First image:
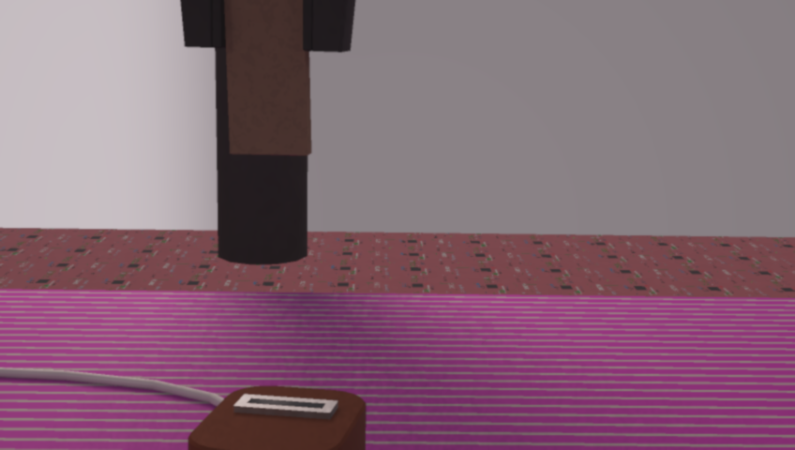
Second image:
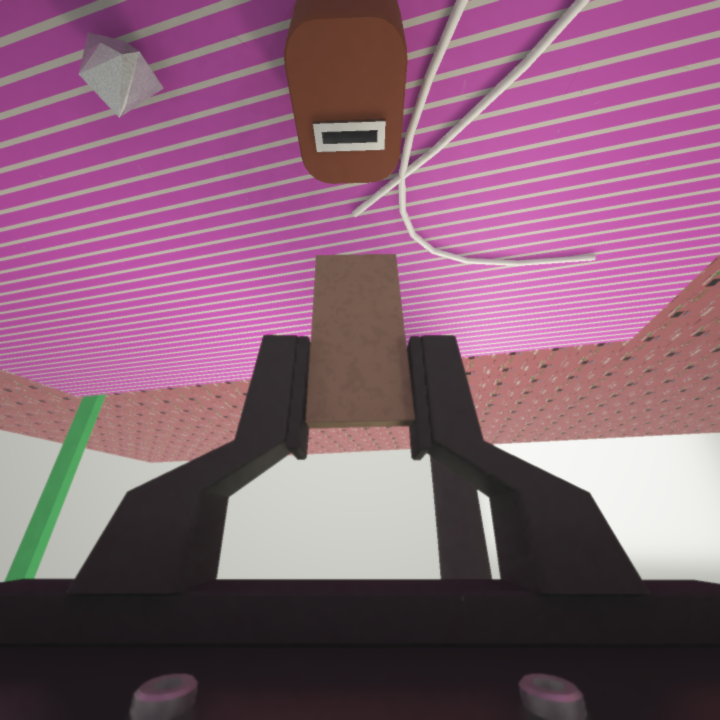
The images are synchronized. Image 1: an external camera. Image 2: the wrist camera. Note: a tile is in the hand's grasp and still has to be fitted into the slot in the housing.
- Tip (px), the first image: (270, 153)
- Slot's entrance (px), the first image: (286, 403)
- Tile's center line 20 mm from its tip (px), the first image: (268, 73)
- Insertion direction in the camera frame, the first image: [-0.02, 0.98, 0.19]
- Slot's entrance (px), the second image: (349, 137)
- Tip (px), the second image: (356, 259)
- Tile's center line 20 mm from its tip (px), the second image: (357, 322)
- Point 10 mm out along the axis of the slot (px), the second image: (349, 152)
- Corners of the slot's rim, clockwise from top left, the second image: (321, 131), (377, 129), (377, 142), (322, 144)
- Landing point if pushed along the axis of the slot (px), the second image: (355, 120)
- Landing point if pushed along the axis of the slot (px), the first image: (272, 409)

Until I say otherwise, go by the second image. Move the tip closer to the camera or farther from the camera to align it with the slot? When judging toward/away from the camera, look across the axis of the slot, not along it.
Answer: Farther

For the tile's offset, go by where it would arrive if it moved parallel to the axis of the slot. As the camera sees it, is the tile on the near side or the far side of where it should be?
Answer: the near side

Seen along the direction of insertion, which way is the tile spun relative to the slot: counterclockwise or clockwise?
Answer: It's spun clockwise.

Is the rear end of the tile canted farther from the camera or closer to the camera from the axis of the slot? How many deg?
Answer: 2° closer

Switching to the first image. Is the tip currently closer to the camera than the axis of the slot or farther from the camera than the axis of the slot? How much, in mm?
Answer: 4.5 mm closer

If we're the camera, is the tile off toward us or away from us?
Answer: toward us

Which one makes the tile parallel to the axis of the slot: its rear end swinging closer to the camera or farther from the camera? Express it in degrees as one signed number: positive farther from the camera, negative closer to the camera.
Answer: 1
